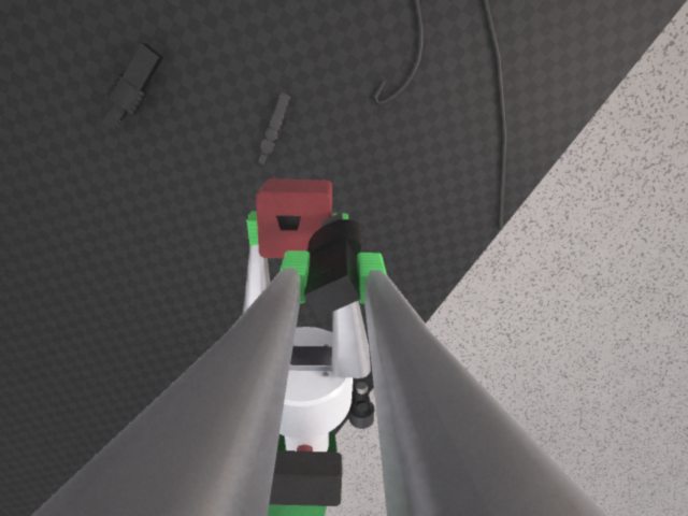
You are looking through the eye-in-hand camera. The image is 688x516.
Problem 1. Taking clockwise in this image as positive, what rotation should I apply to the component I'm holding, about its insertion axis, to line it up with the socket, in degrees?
+29°
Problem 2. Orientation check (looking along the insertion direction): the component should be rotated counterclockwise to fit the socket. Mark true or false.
False
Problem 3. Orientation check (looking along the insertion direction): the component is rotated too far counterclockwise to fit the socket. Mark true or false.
True
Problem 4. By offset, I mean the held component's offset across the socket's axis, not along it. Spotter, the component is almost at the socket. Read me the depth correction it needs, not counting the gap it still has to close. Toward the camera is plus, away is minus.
-5.9 mm
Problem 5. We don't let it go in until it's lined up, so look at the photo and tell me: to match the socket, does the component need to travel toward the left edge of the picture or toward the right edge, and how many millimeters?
Toward the left edge, 23.8 mm
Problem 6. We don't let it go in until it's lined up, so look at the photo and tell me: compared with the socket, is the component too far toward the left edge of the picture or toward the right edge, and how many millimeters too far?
Toward the right edge, 23.8 mm
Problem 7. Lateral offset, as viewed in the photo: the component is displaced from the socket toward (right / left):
Right
